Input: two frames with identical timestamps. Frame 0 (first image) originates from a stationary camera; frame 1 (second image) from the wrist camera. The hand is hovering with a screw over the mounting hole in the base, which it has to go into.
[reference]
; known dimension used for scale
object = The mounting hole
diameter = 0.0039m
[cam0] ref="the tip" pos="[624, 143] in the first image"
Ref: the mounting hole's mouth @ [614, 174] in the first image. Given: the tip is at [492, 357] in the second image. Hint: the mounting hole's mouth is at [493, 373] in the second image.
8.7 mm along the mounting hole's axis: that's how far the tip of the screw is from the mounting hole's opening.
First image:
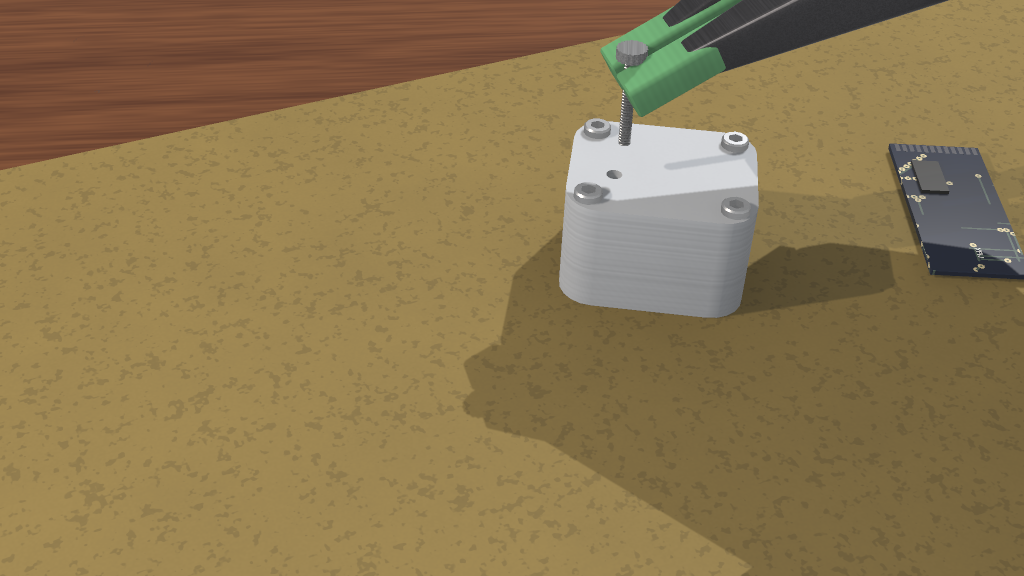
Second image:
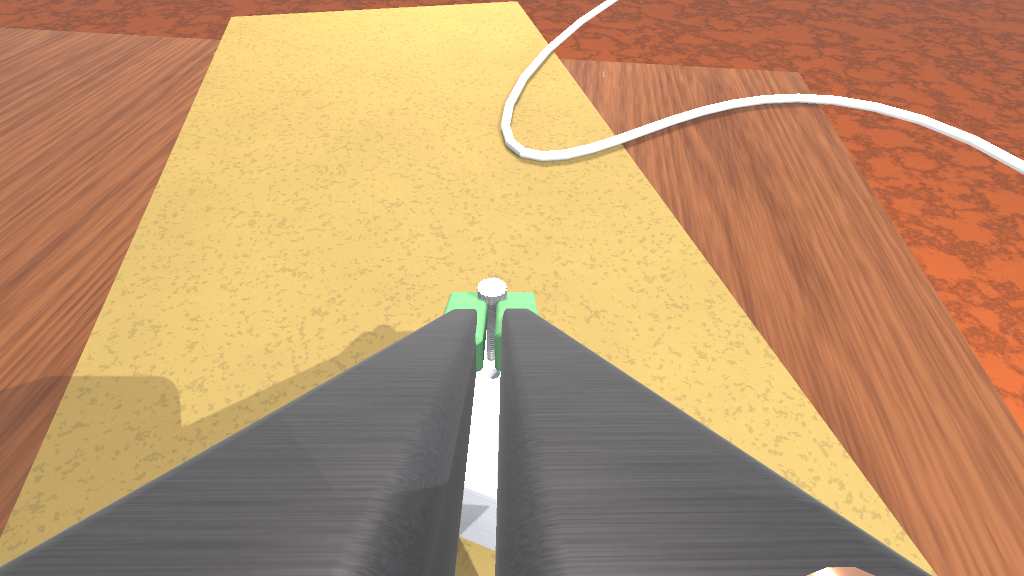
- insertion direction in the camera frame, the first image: [-0.04, 0.78, 0.63]

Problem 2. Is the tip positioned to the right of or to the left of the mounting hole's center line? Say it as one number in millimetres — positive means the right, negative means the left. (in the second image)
-0.2
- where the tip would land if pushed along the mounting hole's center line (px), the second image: [492, 378]
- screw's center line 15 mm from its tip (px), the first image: [628, 87]
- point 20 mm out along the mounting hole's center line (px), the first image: [621, 102]

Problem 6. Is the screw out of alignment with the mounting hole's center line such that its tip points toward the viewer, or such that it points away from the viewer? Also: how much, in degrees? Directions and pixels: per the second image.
1 degree toward
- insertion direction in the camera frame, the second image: [-0.01, 0.74, 0.67]
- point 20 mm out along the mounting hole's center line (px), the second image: [492, 323]
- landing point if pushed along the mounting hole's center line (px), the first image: [621, 173]
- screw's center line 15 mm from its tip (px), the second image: [492, 317]

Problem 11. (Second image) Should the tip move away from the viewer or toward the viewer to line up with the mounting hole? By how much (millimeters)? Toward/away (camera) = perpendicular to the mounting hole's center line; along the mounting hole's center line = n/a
1.7 mm away

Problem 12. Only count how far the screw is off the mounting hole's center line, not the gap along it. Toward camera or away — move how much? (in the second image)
1.7 mm away from the camera.
